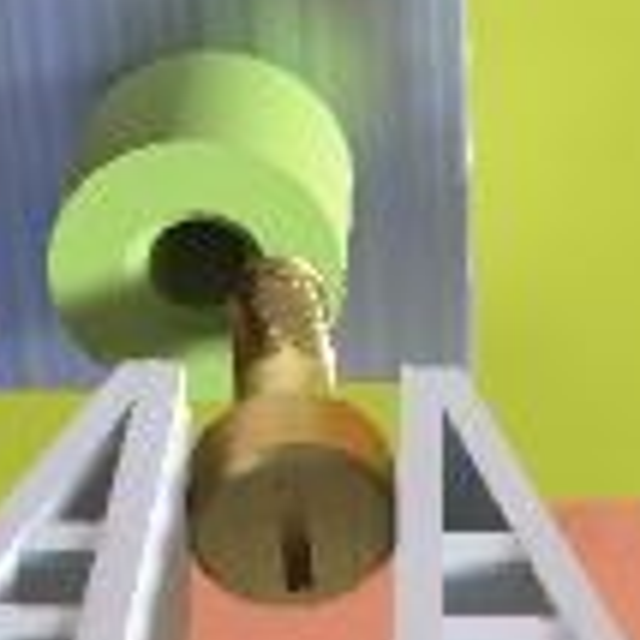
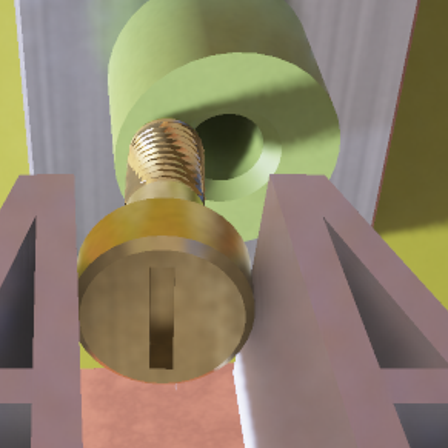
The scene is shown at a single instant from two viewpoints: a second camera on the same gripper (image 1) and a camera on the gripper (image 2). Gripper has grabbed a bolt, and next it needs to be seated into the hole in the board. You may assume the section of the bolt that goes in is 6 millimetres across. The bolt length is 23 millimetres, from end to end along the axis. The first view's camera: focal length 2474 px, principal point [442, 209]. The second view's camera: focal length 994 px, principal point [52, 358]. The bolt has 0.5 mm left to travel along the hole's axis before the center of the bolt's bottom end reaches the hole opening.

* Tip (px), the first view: [277, 293]
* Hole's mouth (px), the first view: [196, 274]
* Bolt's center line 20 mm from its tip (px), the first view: [292, 503]
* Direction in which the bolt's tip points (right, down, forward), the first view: [-0.10, -0.54, 0.84]
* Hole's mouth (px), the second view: [226, 156]
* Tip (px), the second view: [165, 150]
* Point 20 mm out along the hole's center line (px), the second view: [264, 324]
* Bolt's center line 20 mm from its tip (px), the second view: [162, 295]
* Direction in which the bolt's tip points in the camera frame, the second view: [0.10, -0.62, 0.77]
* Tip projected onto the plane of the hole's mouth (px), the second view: [165, 146]
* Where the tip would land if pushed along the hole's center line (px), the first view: [278, 289]

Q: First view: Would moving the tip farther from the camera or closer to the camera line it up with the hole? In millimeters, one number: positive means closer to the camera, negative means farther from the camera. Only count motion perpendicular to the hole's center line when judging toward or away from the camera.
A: 0.2

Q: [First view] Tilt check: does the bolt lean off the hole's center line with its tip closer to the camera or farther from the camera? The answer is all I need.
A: Closer

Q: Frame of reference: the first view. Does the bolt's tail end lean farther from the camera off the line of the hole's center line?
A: Yes

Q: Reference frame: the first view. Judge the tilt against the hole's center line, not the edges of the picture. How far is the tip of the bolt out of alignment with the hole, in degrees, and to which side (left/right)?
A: 6 degrees, left

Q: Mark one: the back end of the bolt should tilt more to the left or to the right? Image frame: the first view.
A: left

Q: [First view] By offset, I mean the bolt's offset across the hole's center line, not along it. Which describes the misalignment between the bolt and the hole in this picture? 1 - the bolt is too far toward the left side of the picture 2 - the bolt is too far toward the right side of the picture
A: 2

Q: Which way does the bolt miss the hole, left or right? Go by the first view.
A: right

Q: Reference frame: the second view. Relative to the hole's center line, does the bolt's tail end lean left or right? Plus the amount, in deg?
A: Left, 4 deg

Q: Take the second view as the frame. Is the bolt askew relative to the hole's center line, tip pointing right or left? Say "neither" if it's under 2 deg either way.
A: Right

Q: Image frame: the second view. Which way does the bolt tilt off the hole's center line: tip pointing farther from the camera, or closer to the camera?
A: Farther

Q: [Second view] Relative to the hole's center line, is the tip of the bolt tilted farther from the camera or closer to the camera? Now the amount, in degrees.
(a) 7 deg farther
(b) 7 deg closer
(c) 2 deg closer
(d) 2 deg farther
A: a
